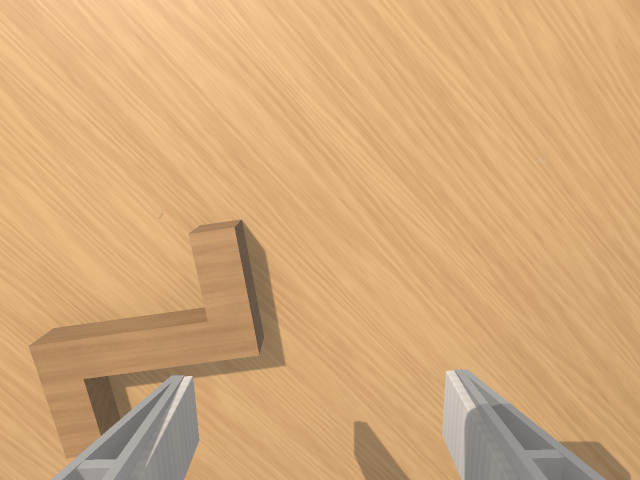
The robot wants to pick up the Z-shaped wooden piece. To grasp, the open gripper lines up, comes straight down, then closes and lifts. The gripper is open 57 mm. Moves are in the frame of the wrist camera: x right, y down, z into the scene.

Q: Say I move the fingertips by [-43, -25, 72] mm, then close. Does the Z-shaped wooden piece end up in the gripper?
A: Yes.

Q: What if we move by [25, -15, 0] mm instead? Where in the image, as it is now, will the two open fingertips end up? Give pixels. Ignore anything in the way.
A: [305, 343] and [551, 338]

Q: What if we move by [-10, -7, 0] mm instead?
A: [154, 376] and [400, 370]

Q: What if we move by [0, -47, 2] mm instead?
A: [199, 204] and [440, 199]

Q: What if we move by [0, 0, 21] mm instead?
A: [219, 377] and [421, 373]

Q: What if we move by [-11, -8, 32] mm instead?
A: [190, 339] and [375, 335]

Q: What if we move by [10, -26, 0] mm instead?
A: [241, 296] and [487, 291]
